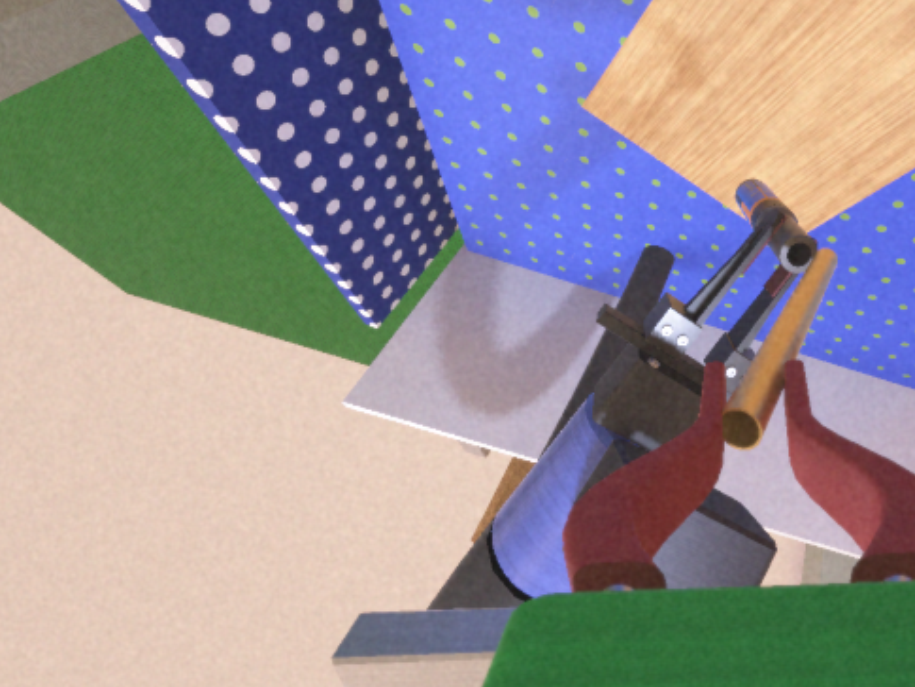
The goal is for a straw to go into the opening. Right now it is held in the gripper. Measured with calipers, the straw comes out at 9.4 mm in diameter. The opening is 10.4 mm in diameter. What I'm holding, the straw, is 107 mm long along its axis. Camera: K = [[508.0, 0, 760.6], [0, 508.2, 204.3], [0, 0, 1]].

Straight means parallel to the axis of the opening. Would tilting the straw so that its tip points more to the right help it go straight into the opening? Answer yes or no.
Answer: no

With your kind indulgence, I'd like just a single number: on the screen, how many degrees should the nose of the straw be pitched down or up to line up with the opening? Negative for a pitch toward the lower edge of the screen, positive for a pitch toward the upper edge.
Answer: +2°

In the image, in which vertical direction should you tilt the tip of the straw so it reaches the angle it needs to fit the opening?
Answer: Up

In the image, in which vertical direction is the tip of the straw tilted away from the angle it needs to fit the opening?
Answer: Down

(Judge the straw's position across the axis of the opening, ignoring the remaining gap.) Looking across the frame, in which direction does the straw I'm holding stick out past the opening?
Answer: To the right.
